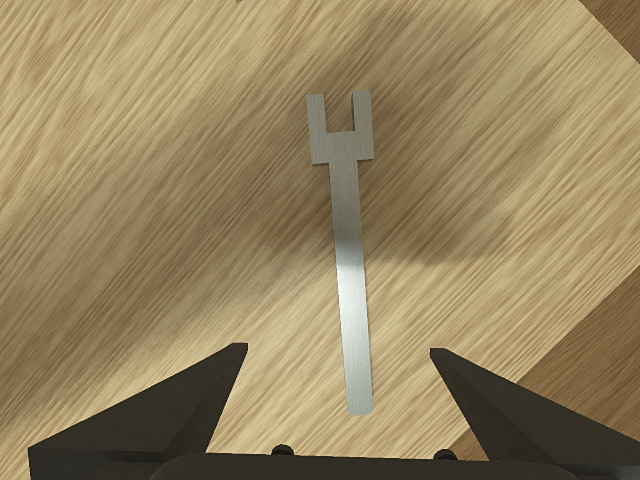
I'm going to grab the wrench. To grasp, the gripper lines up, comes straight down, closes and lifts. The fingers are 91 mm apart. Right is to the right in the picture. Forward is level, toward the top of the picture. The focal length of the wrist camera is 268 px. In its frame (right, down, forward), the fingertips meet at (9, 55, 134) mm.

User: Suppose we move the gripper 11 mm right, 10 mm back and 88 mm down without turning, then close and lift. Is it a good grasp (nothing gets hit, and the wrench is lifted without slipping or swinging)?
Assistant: No.

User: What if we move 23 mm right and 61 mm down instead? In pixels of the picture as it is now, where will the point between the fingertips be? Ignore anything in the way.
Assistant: (365, 306)

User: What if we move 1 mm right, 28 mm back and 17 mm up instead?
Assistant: (343, 427)

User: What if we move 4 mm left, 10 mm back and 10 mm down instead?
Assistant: (329, 357)

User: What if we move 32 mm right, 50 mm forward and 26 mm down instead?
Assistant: (393, 243)
